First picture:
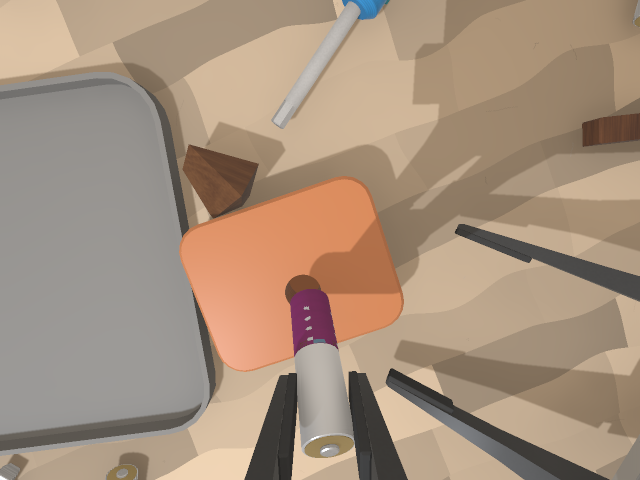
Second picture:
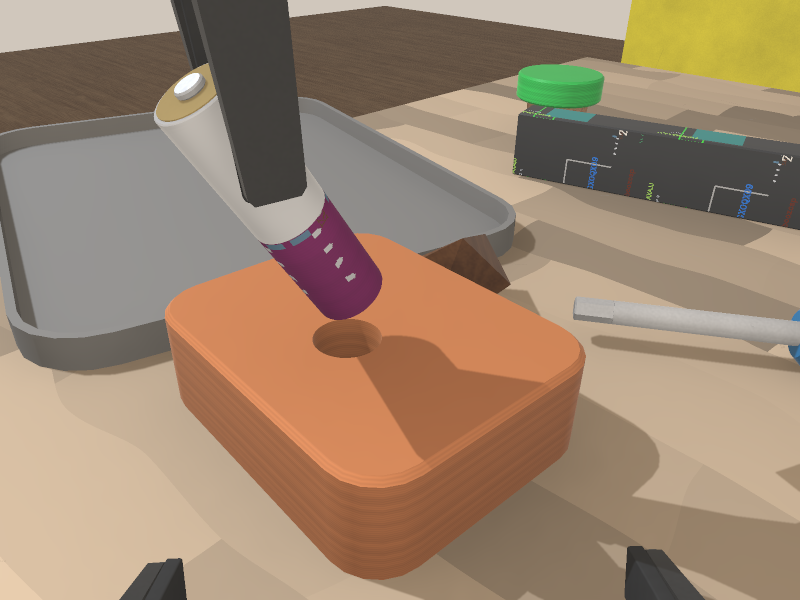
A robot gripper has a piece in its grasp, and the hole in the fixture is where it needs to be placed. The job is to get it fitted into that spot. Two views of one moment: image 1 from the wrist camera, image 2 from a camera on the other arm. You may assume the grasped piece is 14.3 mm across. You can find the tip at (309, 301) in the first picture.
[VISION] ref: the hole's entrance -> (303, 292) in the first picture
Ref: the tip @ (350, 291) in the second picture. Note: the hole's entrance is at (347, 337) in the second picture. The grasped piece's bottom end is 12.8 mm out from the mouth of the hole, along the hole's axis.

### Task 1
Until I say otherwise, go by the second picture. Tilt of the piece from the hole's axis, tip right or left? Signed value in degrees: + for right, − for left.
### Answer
26
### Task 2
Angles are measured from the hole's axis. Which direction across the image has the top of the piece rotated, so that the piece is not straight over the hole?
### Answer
Left
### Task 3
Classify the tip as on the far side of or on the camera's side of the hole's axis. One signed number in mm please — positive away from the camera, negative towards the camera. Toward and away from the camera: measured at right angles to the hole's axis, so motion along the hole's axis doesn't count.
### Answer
-2.7
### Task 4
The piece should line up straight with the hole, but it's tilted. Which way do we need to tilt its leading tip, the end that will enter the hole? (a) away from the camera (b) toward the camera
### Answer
b
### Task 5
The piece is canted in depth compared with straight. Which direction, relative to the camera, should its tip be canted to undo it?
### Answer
Toward the camera
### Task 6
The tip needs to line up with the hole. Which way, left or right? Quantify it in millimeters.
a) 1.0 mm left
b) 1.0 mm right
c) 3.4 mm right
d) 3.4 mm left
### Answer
a
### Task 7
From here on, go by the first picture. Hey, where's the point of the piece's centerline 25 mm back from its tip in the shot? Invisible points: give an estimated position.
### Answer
(317, 361)
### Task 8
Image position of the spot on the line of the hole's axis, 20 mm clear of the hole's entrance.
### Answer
(300, 308)
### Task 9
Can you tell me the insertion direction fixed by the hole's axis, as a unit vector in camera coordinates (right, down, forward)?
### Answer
[-0.01, -0.13, 0.99]
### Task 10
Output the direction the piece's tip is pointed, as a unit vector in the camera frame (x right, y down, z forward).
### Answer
[-0.13, -0.61, 0.78]
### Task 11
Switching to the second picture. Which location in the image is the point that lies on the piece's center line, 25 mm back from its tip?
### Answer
(283, 206)
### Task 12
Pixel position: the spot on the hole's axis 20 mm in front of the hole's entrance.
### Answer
(344, 253)
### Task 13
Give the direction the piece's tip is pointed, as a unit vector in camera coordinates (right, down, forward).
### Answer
[0.41, 0.58, 0.70]
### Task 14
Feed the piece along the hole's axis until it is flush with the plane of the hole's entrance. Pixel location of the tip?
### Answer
(352, 344)
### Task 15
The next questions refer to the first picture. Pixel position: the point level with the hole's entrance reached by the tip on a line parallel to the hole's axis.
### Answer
(310, 292)
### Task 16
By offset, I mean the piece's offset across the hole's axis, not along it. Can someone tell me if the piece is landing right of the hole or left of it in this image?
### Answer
It's landing right of it.
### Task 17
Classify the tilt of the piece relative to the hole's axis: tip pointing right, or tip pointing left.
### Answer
left
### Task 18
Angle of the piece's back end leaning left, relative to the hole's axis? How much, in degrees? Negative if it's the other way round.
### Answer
-10
